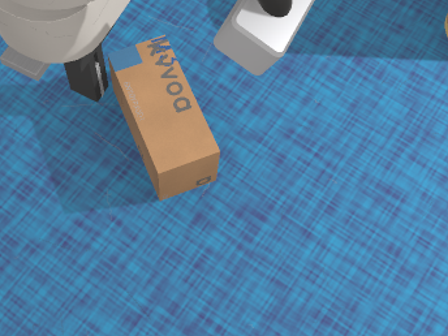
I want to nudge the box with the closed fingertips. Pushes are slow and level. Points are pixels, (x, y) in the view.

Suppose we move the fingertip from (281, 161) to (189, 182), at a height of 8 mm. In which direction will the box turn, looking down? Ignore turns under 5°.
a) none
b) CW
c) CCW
b

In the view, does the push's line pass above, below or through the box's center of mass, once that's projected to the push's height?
Below it

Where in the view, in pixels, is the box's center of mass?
(162, 118)

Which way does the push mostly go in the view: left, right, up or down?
left
